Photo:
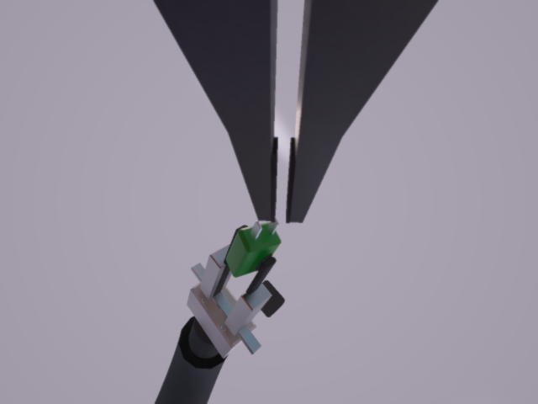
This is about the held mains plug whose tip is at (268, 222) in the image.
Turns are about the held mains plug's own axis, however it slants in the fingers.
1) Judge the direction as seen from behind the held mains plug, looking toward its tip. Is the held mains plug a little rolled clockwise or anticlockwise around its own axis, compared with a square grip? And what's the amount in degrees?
anticlockwise, 16°
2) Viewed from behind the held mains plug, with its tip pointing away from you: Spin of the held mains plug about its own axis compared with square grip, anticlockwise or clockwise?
anticlockwise
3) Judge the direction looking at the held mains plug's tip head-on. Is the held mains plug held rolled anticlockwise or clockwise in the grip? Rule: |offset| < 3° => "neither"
clockwise
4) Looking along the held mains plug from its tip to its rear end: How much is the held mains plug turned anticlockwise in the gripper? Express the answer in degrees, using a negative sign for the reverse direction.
-16
